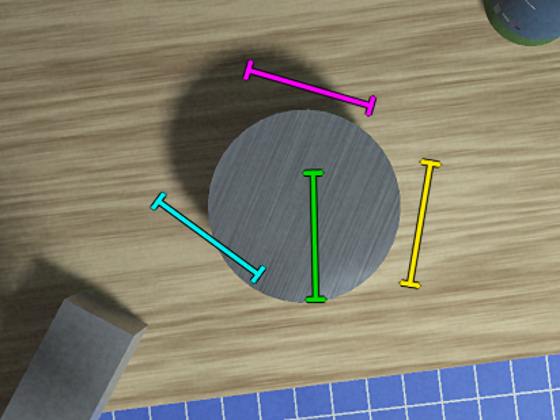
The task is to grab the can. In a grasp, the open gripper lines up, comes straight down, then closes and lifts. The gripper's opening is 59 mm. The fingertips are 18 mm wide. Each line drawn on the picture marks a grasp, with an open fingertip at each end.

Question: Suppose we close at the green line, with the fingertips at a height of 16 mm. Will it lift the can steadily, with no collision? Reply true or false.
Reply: false
